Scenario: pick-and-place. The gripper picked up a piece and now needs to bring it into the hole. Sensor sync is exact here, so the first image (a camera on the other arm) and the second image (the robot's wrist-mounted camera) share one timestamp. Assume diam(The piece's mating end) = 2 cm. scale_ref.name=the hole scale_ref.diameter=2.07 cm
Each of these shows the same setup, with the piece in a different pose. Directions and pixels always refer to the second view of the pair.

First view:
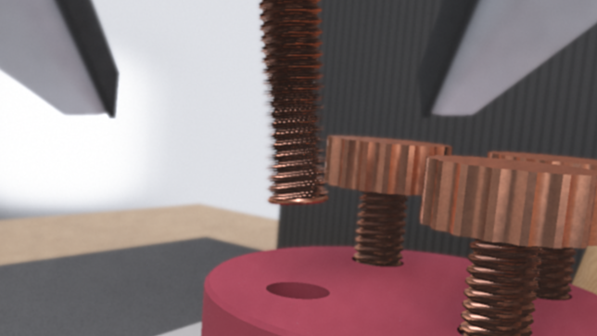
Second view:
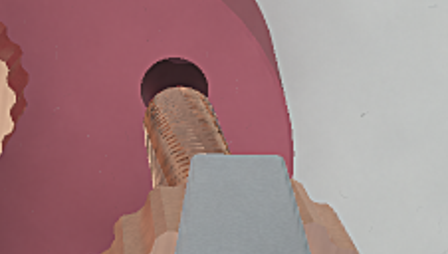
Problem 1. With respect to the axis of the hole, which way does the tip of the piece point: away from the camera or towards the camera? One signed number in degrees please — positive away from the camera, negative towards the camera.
+1
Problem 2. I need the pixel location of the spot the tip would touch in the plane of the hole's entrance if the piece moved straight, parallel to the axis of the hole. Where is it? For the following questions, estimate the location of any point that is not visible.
(182, 89)

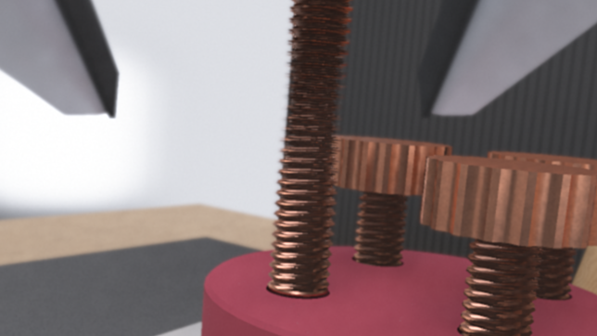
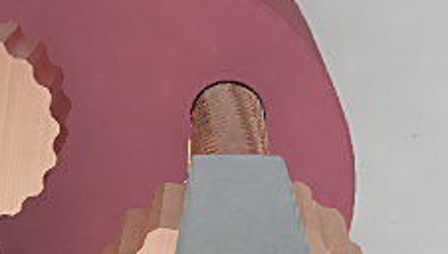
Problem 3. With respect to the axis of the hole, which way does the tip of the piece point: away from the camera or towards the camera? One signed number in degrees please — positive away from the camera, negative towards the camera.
0
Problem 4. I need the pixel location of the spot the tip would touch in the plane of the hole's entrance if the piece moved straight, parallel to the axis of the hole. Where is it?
(227, 115)

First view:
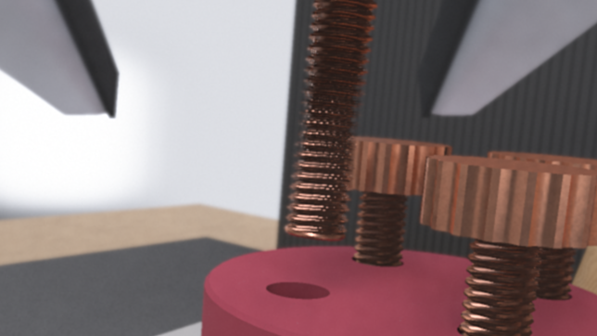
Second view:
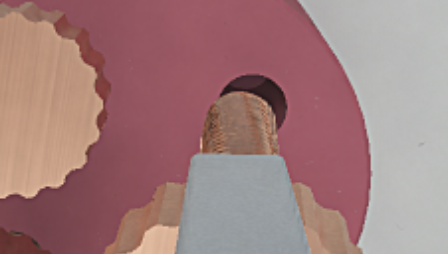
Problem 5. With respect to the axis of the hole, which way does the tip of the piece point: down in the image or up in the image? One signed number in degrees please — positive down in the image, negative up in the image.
-2
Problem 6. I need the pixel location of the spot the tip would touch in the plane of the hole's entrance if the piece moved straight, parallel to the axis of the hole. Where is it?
(238, 107)

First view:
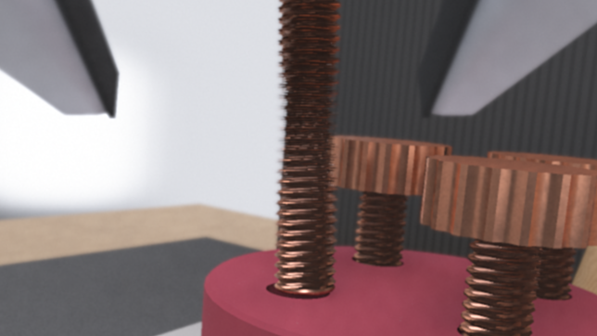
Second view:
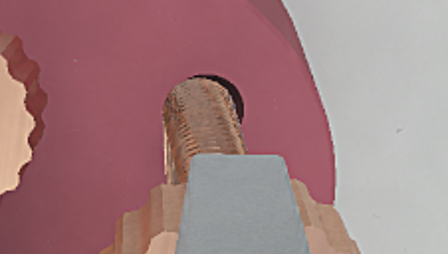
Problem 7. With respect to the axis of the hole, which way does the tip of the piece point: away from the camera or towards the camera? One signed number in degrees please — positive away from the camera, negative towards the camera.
0
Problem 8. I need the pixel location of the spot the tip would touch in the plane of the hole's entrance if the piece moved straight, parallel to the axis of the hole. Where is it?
(198, 109)

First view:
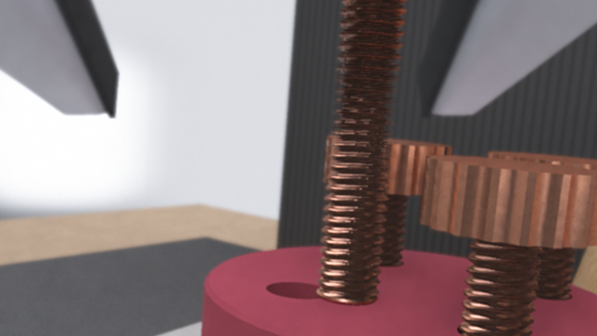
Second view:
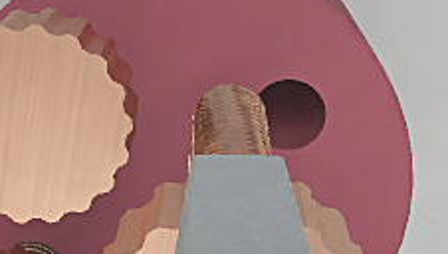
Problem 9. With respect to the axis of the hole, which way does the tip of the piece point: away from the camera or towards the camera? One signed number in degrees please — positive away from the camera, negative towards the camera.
0
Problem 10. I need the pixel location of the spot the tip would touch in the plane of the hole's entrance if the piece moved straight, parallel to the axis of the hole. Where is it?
(229, 115)
